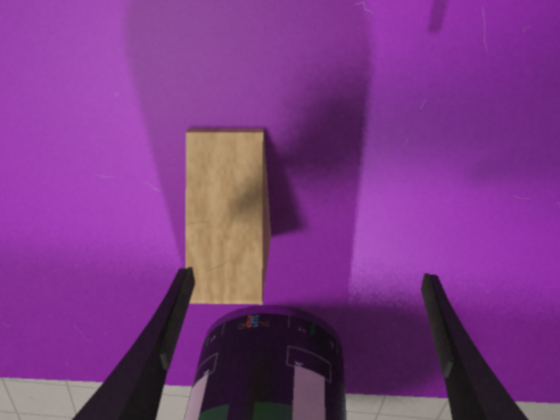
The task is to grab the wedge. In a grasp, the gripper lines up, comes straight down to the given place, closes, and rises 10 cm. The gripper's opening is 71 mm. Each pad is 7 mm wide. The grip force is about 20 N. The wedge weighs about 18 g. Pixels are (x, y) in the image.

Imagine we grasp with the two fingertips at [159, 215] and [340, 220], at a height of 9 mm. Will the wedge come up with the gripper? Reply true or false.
true
